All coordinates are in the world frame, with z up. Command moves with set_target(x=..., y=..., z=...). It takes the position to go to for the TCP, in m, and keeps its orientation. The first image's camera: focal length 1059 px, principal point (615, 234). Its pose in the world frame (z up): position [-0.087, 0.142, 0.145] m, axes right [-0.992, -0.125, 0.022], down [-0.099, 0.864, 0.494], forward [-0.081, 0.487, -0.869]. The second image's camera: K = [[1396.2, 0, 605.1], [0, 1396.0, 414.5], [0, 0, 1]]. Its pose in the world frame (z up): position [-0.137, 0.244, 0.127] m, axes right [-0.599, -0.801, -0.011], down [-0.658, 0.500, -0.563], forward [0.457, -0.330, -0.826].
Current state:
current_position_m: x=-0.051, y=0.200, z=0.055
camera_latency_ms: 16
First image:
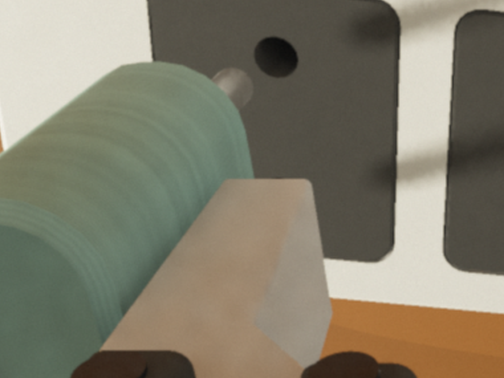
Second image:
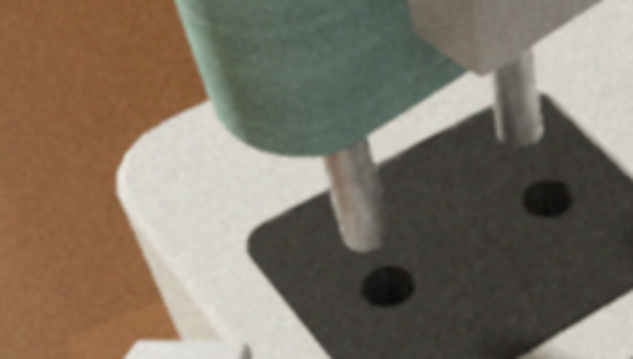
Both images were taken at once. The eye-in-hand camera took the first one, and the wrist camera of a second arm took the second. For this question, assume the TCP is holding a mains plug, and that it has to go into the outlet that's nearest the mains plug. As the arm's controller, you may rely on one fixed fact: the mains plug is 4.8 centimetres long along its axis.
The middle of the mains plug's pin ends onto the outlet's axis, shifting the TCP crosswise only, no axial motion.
set_target(x=-0.053, y=0.199, z=0.055)

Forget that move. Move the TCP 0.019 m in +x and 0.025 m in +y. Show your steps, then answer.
Now at x=-0.051, y=0.200, z=0.055
Move by x=0.019, y=0.025, z=0.000
x: -0.051 + 0.019 = -0.032
y: 0.200 + 0.025 = 0.225
z: 0.055 + 0.000 = 0.055
So: set_target(x=-0.032, y=0.225, z=0.055)
